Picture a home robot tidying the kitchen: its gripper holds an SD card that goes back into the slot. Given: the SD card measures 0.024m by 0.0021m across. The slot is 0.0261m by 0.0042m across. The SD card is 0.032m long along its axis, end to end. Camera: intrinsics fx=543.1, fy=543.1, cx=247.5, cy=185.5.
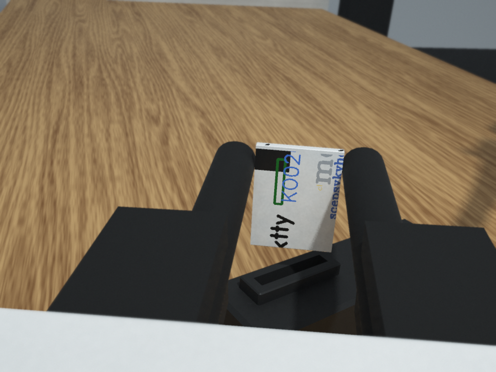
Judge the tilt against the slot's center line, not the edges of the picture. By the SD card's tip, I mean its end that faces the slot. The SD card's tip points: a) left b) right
b

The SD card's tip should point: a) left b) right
a

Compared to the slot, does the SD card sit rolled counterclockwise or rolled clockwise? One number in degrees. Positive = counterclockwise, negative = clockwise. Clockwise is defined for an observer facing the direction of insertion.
-41

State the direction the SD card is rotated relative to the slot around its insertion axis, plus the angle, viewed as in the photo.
clockwise, 41°

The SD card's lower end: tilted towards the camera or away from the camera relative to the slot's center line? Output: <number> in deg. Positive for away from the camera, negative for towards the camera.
0

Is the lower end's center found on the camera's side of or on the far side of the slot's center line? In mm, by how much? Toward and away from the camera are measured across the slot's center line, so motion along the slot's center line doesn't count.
camera's side, 1 mm

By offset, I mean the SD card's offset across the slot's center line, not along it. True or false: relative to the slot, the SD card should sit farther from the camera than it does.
True
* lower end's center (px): (290,247)
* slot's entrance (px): (292,269)
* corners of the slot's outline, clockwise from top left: (253,278), (319,254), (328,261), (261,285)
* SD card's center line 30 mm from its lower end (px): (299,153)
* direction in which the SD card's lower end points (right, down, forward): [-0.05, 0.90, 0.43]
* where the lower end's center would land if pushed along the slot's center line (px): (287,270)
